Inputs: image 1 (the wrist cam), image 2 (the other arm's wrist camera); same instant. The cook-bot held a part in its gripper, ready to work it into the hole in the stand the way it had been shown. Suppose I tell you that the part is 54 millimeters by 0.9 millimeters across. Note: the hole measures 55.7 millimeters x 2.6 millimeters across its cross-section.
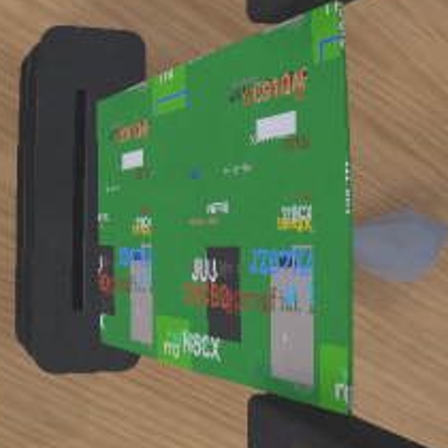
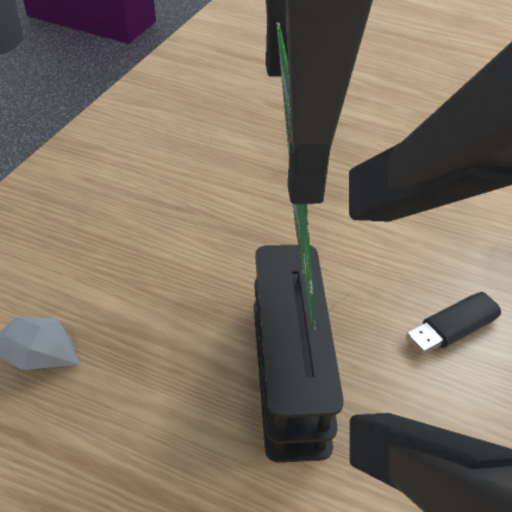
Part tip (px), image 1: x=100, y=222
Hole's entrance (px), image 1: x=79, y=199
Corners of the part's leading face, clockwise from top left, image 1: x=96, y=108, x=100, y=108, x=104, y=335, x=100, y=336
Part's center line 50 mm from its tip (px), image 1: x=210, y=214
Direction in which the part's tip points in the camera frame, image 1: [-0.43, 0.03, 0.90]
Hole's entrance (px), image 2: x=302, y=319
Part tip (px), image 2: x=304, y=274
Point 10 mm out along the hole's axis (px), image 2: x=304, y=303
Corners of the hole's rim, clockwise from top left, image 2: x=292, y=270, x=298, y=270, x=313, y=376, x=306, y=376
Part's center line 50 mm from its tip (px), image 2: x=296, y=172
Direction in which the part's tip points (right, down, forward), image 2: [0.09, 0.60, 0.80]
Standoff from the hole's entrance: 0.0213 m
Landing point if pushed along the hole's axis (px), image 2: x=300, y=310
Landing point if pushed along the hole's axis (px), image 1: x=80, y=220
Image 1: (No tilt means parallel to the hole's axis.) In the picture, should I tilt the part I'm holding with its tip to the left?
No
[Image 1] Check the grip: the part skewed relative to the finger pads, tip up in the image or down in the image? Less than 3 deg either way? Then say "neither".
neither
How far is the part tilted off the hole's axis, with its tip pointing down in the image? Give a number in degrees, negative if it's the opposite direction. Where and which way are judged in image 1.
2
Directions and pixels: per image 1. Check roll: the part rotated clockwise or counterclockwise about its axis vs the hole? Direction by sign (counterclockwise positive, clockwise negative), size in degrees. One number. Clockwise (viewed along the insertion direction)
1
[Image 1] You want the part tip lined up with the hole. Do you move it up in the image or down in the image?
Up
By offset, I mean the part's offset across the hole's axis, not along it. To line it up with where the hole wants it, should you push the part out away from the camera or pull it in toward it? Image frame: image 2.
Pull in
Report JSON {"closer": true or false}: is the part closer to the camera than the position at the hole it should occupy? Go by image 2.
{"closer": false}
